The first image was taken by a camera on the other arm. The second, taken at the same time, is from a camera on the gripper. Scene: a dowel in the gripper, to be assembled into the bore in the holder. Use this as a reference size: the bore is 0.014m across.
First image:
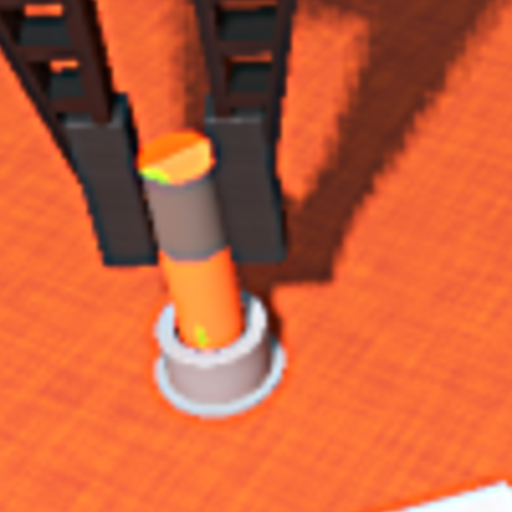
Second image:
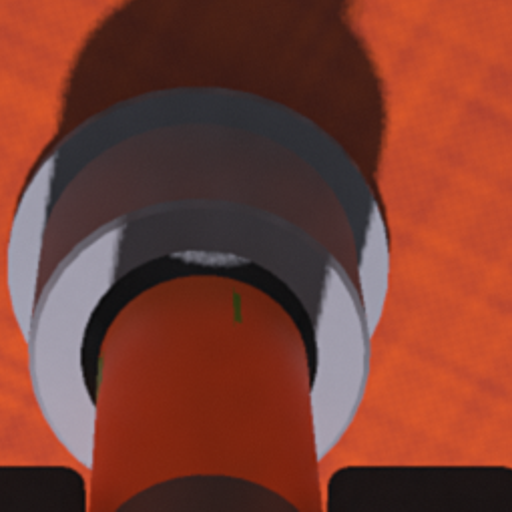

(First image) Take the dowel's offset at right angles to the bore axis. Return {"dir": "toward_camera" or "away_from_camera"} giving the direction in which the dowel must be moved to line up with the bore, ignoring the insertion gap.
{"dir": "away_from_camera"}
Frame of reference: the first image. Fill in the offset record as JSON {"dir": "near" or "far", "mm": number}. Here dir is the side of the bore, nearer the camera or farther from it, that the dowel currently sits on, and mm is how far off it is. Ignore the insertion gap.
{"dir": "near", "mm": 0.7}
